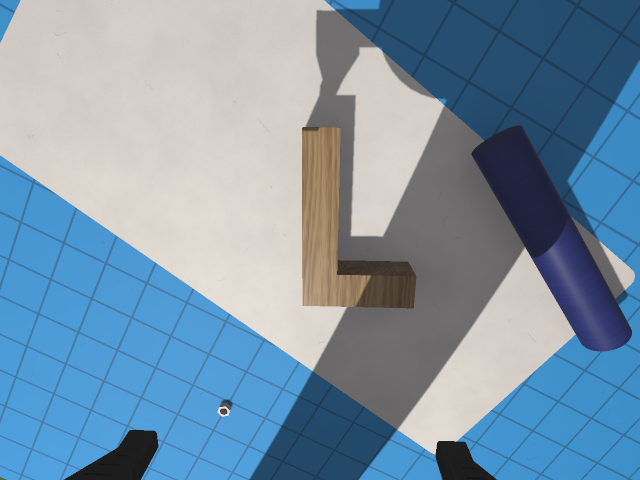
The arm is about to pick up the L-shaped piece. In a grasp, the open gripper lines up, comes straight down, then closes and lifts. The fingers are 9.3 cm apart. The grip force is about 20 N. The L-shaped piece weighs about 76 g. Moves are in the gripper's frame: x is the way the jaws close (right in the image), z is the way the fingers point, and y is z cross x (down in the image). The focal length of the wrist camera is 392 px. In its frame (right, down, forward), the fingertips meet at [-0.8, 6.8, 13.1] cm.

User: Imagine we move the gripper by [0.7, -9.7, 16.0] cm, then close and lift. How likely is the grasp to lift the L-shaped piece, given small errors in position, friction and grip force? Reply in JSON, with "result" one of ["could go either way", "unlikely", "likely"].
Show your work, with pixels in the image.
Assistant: Open fingertips: [257, 133] and [399, 135]
Their height above the table: 1.6 cm
Way in: clear.
The fingers overlap it by 1.4 cm from their tips.
Width at the pads: 2.3 cm
Once gripped, the pads press on it head-on.
Weight: about 76 g
Center of mass: [337, 238], 7.2 cm horizontally from the middle of where it's gripped
The pads can hold that.
Answer: {"result": "likely"}

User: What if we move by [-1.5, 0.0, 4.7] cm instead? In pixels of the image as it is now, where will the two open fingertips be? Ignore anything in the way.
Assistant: [170, 357] and [376, 364]

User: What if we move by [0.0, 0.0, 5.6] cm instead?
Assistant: [208, 347] and [405, 353]

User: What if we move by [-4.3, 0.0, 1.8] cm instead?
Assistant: [68, 398] and [310, 407]
